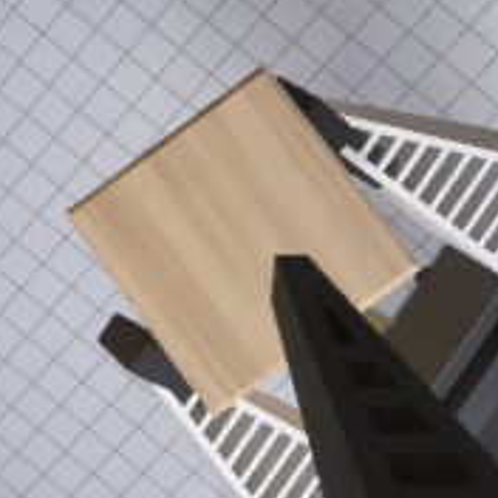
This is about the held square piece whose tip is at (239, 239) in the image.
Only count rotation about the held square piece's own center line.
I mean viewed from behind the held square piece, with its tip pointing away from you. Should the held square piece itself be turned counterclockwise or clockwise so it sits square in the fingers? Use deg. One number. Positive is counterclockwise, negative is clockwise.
-19
